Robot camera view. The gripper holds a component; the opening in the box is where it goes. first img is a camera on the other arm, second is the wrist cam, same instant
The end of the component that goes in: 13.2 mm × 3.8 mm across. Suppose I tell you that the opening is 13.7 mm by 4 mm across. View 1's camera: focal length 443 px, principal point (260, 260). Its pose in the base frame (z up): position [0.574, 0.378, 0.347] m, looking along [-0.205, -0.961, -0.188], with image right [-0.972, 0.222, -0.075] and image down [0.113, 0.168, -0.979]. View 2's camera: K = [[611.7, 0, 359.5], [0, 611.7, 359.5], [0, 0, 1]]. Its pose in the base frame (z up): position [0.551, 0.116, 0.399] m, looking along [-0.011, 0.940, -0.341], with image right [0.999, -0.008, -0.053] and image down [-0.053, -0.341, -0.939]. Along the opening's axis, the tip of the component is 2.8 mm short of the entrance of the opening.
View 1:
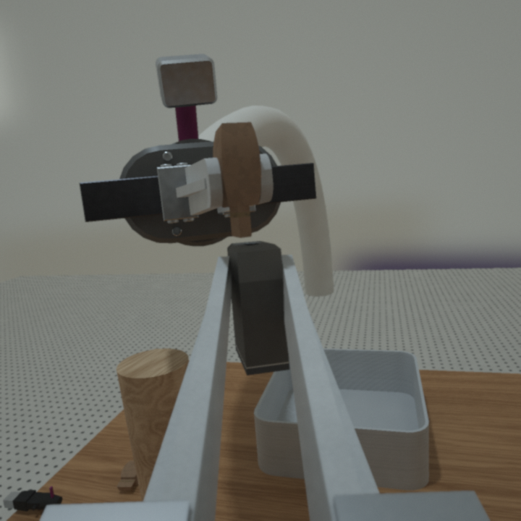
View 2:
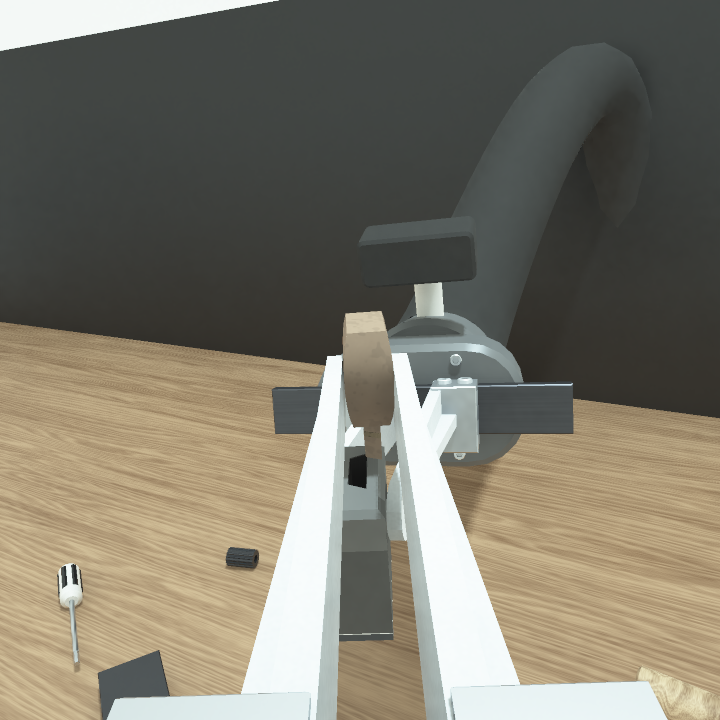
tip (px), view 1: (242, 236)
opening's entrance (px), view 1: (251, 243)
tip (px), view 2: (372, 445)
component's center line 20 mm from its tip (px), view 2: (367, 371)
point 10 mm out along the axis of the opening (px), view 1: (248, 212)
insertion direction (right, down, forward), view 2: [0.07, 0.90, 0.43]
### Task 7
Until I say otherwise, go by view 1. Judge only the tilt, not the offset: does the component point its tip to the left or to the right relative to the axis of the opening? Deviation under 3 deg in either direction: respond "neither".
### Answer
neither
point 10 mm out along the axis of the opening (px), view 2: (354, 434)
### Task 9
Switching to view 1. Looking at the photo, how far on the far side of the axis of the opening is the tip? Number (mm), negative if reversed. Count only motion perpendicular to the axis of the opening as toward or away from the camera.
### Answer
-6.5
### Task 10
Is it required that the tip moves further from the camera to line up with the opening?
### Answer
yes
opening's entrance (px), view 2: (357, 470)
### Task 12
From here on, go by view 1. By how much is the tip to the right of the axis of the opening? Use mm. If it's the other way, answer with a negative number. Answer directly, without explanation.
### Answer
-2.7
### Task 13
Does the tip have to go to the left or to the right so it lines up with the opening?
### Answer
right
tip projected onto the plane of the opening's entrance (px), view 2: (373, 455)
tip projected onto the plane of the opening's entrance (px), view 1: (242, 245)
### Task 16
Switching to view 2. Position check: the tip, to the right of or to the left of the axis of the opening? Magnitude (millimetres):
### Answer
4.0 mm right
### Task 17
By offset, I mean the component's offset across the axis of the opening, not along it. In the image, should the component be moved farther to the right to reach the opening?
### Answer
No
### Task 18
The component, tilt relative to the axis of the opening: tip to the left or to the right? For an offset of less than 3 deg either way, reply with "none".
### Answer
none
